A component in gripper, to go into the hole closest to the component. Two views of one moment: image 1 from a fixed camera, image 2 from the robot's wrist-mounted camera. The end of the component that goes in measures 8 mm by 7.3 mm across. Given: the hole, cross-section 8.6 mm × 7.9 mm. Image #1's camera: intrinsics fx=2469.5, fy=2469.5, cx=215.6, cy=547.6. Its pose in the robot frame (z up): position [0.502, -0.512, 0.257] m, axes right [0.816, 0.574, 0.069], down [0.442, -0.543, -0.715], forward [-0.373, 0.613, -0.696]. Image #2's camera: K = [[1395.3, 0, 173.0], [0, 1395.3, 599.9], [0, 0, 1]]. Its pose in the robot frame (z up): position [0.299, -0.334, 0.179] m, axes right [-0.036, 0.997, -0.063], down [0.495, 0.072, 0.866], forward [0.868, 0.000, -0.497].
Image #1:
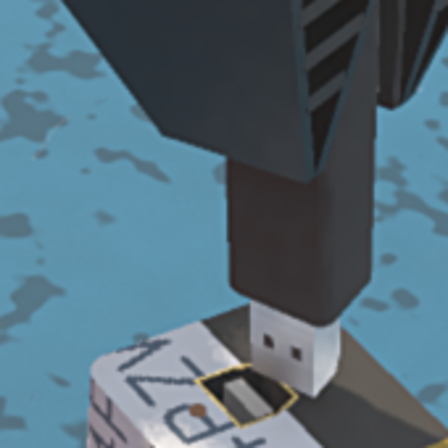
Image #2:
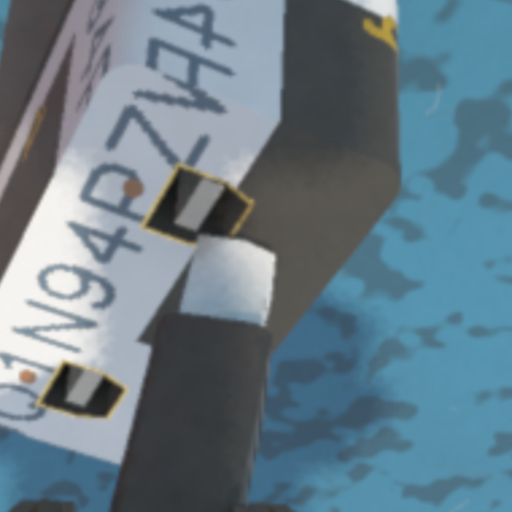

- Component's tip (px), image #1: [300, 364]
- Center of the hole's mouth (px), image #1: [249, 392]
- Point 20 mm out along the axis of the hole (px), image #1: [264, 247]
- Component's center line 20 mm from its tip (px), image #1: [300, 227]
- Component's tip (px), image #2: [235, 269]
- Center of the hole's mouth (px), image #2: [199, 211]
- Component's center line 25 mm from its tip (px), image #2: [188, 473]
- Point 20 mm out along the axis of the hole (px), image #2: [186, 376]
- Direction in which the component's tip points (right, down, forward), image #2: [0.19, -0.84, 0.52]
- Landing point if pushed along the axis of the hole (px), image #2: [237, 242]
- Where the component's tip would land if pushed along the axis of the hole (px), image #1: [297, 388]

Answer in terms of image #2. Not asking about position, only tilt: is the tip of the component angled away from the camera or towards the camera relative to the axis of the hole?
Away

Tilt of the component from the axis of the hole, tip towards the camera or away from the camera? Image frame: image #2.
Away

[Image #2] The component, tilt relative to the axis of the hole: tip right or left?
Right

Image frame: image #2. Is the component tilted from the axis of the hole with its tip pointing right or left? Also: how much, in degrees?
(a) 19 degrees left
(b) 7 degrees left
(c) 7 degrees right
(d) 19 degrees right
c

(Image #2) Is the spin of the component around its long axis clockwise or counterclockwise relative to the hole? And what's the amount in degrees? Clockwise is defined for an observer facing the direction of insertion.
Counterclockwise, 24 degrees

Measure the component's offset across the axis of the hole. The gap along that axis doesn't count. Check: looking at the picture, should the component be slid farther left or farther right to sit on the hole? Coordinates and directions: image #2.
Farther left

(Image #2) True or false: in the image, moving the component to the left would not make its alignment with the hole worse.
True

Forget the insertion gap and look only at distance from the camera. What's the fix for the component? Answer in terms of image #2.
Move it toward the camera.

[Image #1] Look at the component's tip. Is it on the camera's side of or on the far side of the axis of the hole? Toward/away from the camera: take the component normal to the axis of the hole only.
Far side

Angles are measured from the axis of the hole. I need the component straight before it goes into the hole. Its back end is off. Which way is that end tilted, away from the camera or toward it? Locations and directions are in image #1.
Toward the camera.

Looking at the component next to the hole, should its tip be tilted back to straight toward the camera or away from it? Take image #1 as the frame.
Its tip should be tilted back toward the camera.
